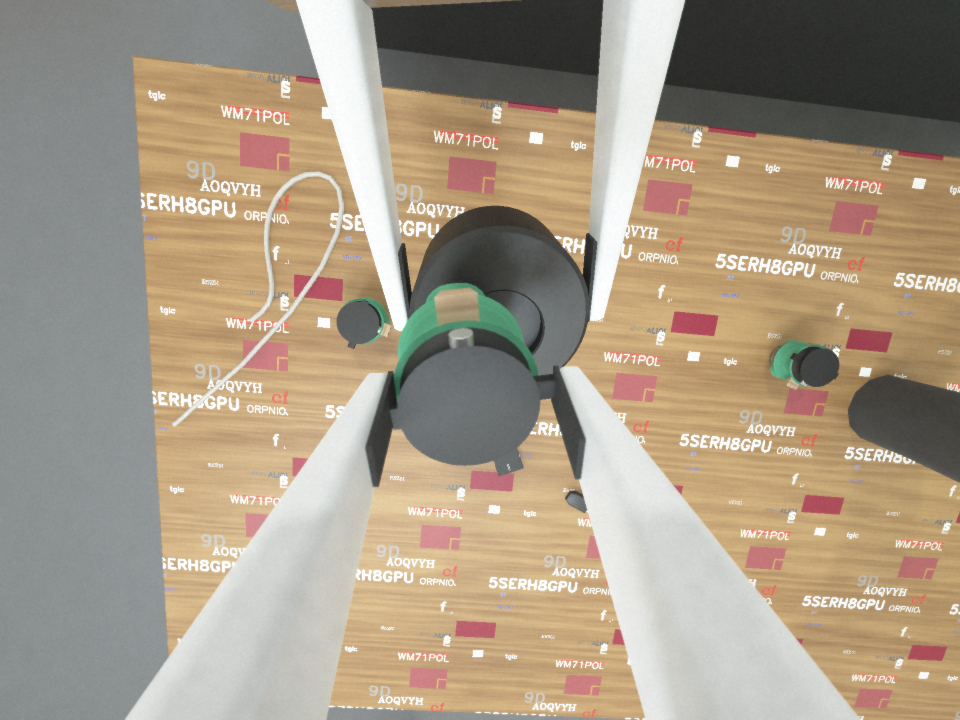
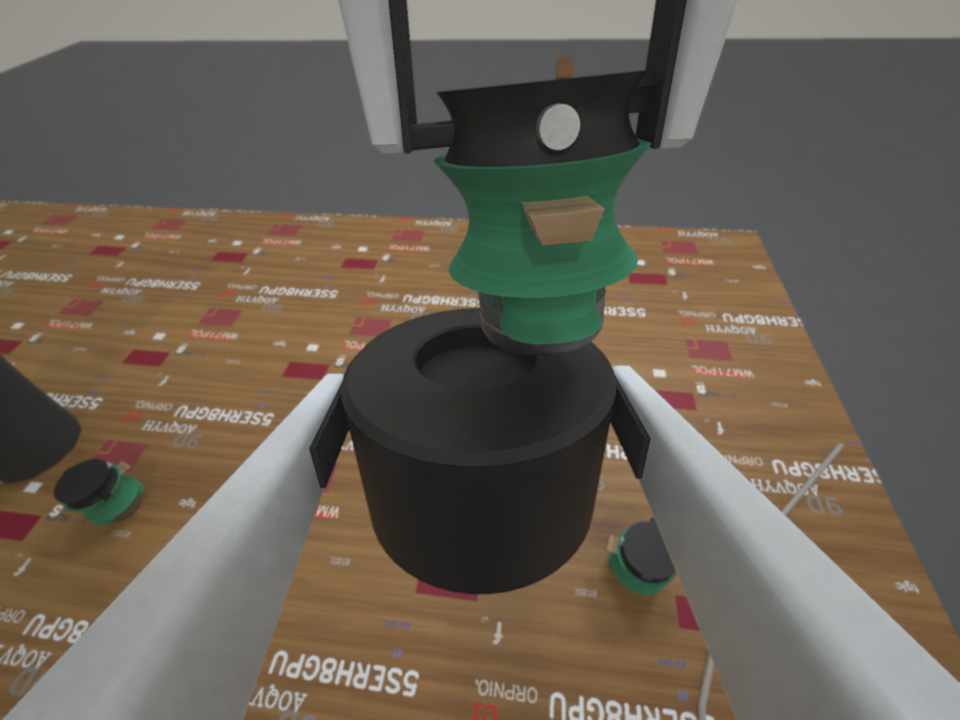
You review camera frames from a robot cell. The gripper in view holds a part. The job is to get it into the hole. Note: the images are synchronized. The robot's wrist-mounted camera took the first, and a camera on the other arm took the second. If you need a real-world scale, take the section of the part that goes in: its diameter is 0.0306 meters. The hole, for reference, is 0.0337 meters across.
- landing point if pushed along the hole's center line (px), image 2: (538, 361)
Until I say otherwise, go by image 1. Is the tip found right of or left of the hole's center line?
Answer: left
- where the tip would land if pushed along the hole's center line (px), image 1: (459, 321)
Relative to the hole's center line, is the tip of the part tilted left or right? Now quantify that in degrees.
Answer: left, 4.0 degrees
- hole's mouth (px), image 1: (501, 331)
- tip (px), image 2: (541, 325)
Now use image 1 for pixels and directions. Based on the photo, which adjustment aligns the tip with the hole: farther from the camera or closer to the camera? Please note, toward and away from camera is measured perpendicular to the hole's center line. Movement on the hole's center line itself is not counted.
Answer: farther
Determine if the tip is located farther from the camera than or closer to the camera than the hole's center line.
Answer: closer
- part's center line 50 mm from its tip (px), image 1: (469, 405)
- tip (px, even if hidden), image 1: (459, 332)
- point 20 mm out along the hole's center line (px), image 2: (474, 285)
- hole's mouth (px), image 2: (476, 353)
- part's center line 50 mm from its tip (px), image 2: (538, 96)
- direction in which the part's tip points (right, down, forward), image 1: [-0.10, -0.48, 0.87]
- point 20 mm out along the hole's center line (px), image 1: (505, 353)
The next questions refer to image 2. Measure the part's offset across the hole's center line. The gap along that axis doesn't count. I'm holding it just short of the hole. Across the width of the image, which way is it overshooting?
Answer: To the right.
